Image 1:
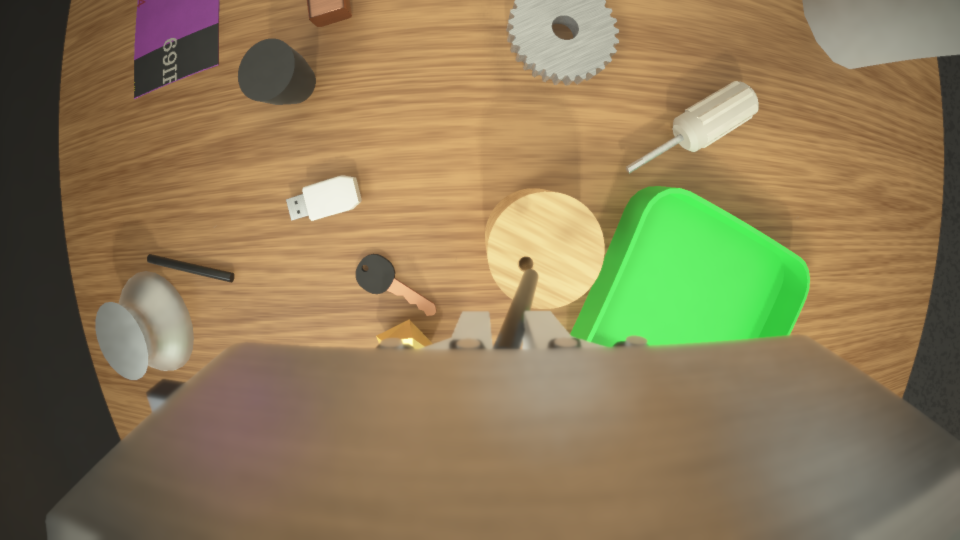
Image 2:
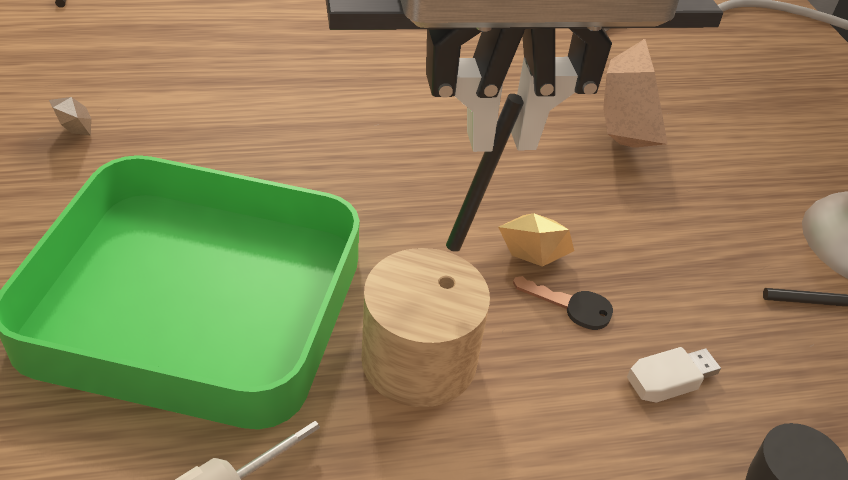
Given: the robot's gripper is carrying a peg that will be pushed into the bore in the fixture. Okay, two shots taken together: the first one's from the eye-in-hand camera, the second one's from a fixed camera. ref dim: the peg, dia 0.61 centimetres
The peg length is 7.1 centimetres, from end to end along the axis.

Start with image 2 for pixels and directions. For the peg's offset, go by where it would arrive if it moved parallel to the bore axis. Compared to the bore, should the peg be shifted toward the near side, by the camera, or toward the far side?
Toward the near side, 1 mm.
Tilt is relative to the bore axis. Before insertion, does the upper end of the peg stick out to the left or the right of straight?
right
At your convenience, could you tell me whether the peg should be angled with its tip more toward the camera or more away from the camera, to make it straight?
Away
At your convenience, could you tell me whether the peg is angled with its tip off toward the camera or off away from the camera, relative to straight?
Toward
